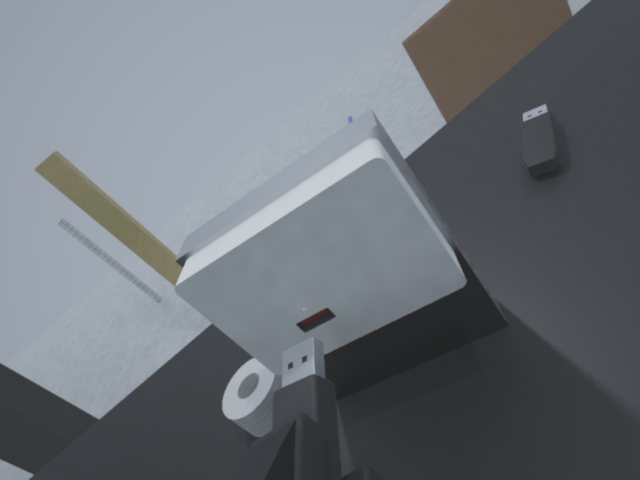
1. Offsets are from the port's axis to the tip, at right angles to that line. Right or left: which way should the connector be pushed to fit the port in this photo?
It should be pushed to the right.

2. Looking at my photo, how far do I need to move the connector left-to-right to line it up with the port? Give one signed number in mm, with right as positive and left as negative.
+4 mm

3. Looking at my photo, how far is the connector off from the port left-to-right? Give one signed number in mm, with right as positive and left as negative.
-4 mm

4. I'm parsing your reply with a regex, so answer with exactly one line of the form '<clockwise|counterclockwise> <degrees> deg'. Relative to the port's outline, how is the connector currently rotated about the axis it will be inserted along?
counterclockwise 6 deg

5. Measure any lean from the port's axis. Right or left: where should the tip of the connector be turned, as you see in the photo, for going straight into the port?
right

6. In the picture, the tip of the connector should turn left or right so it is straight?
right

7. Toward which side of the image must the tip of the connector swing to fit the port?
Right

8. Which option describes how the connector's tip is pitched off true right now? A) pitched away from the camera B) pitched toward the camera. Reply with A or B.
B

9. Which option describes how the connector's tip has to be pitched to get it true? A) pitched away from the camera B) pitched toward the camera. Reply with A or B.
A

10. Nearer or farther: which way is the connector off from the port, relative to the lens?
Nearer
